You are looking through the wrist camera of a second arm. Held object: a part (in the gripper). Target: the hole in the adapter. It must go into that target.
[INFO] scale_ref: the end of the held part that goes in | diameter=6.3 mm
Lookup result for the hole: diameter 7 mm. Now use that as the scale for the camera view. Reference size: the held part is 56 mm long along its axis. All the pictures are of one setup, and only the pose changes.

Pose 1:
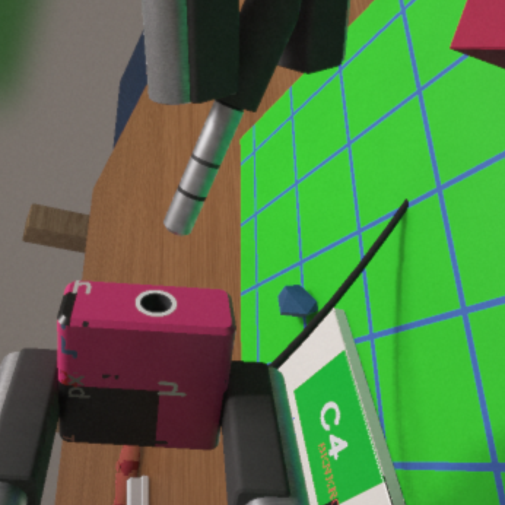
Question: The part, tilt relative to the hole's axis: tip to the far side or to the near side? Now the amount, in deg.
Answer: 7° to the near side

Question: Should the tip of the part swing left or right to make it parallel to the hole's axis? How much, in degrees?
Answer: 17° right

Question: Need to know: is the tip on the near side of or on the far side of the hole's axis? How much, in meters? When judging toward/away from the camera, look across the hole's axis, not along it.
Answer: 0.0061 m to the far side

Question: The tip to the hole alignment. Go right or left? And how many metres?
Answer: 0.0030 m left

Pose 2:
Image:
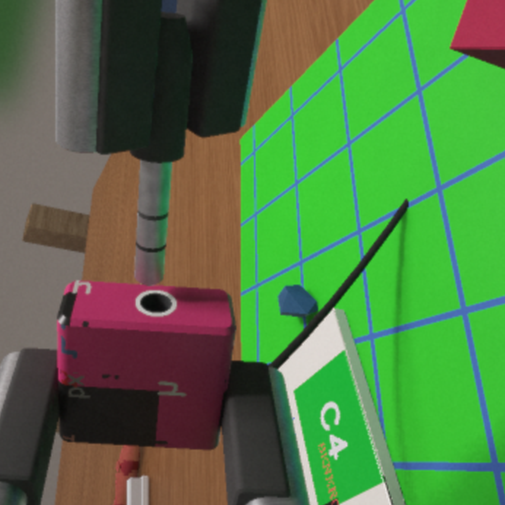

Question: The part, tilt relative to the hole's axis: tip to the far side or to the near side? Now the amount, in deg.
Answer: 0°

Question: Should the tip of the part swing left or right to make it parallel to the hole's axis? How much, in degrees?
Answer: 0°

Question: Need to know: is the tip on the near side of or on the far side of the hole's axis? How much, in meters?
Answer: 0.0030 m to the far side

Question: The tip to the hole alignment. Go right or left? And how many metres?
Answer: 0.0019 m right

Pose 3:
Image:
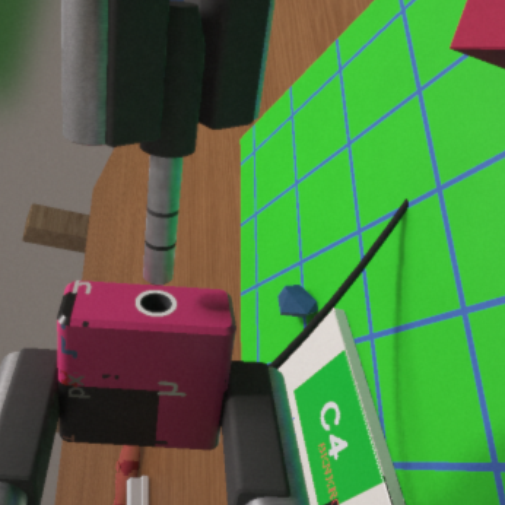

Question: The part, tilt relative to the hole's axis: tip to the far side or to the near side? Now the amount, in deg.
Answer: 0°

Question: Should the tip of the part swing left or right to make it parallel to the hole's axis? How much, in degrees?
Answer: 0°

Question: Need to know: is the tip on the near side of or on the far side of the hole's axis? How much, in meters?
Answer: 0.0000 m

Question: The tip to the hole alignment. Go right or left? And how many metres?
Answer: 0.0000 m

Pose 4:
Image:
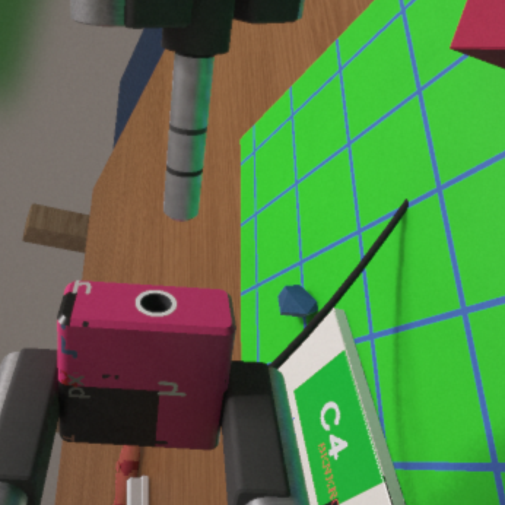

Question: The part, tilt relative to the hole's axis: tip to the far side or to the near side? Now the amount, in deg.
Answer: 0°

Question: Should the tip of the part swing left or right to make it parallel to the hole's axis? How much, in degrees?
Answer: 0°

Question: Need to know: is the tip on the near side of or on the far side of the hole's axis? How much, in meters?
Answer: 0.0091 m to the near side

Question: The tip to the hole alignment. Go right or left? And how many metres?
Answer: 0.0034 m left

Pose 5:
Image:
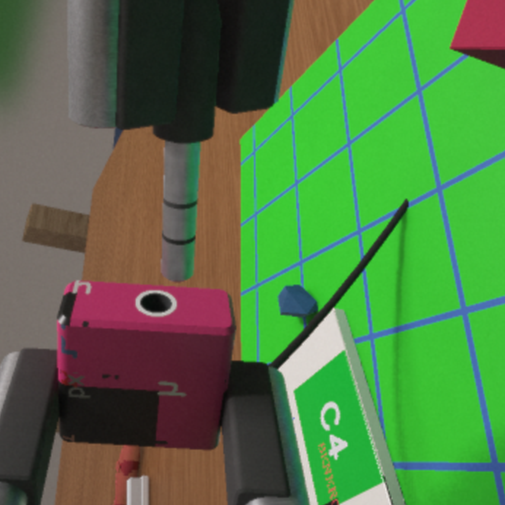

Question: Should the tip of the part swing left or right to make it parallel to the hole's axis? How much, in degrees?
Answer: 2° left

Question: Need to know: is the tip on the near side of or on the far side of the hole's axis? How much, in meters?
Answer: 0.0057 m to the near side

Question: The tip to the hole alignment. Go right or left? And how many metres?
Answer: 0.0039 m left

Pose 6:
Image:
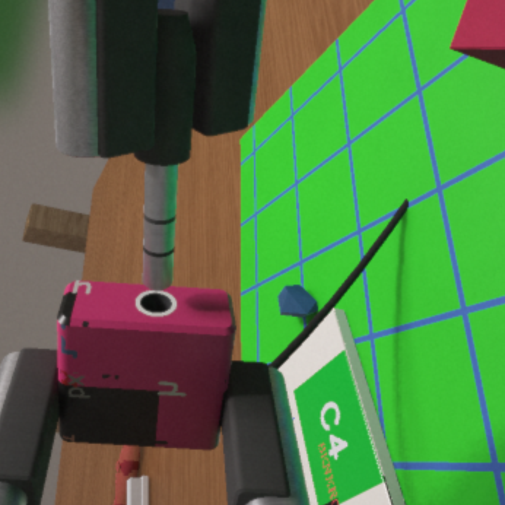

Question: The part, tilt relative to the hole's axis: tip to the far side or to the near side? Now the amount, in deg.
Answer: 1° to the far side

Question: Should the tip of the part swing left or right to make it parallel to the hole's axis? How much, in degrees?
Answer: 2° left

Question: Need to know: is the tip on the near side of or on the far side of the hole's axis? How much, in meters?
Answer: 0.0000 m

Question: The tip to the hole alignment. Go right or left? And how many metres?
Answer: 0.0000 m
